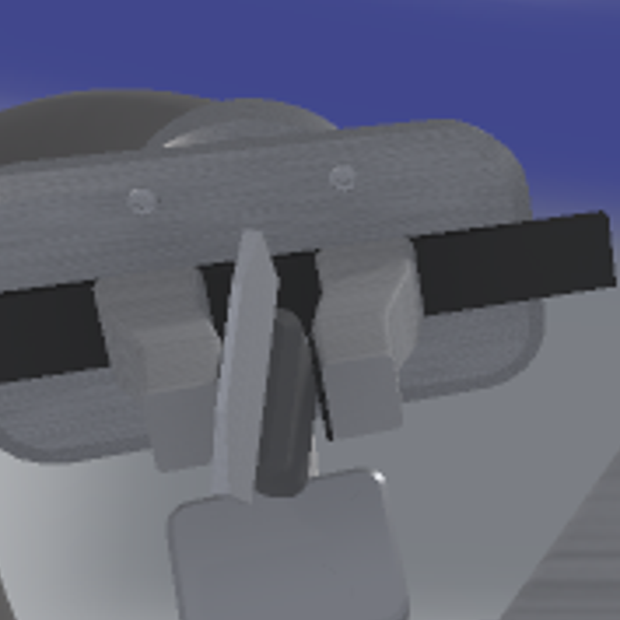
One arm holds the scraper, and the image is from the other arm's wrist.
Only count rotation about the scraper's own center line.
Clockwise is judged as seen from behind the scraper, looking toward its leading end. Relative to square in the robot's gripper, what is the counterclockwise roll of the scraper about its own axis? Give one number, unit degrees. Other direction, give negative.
16

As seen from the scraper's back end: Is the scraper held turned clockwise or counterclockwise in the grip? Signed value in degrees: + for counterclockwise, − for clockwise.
16

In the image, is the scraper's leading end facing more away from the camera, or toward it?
Toward

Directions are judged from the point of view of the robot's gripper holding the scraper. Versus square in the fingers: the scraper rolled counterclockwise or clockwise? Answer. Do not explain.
Counterclockwise

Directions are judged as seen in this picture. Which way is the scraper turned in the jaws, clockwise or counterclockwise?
Clockwise
